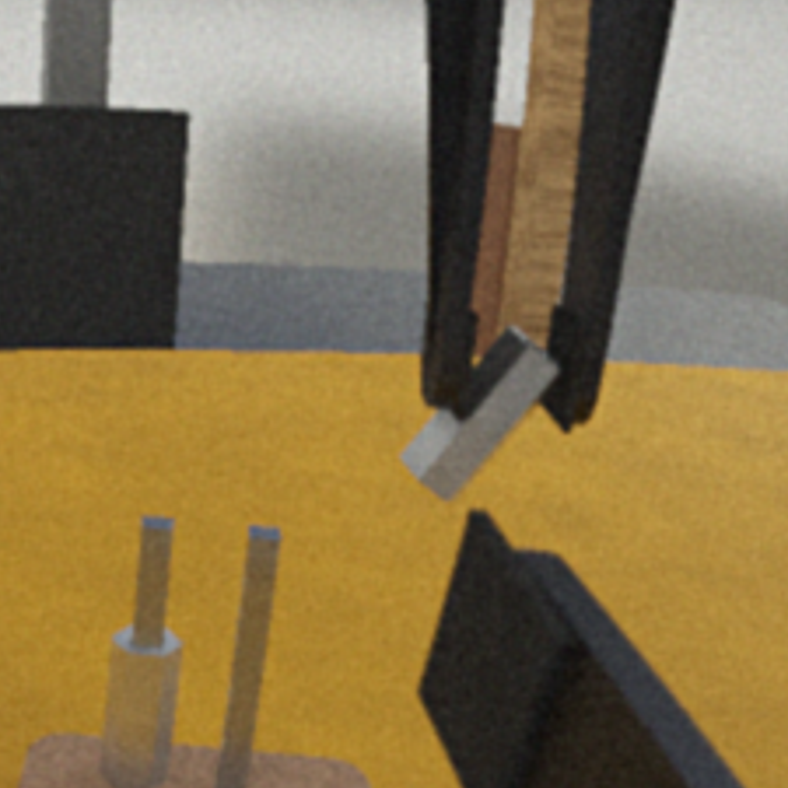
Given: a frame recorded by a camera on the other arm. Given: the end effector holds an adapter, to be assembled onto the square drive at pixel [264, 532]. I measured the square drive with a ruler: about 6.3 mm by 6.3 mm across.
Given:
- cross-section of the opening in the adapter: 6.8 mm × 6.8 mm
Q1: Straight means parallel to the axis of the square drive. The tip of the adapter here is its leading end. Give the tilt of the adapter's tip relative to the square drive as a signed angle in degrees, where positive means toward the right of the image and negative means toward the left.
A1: -31°

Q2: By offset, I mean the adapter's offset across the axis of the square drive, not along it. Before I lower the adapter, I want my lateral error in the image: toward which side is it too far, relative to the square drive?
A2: The right.

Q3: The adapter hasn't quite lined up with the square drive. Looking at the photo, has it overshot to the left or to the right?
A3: It has overshot to the right.
